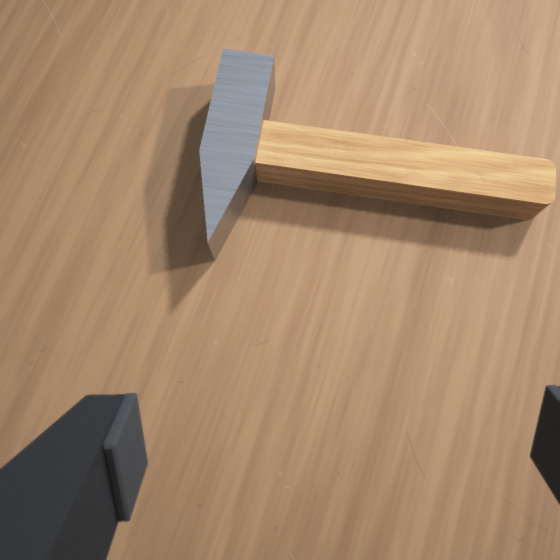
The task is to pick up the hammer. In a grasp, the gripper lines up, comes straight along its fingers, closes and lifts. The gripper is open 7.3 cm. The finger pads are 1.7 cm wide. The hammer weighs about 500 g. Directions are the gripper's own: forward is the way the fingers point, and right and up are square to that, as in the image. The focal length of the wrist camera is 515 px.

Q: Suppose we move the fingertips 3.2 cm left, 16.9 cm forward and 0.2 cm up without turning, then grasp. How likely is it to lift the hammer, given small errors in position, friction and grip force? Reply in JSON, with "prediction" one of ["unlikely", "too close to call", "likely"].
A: {"prediction": "too close to call"}

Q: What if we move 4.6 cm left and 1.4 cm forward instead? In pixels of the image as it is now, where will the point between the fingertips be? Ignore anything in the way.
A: [114, 385]

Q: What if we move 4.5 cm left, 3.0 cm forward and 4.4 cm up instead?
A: [108, 158]

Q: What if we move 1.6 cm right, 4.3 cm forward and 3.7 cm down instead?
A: [373, 425]

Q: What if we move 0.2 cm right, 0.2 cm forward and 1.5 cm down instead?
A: [344, 479]
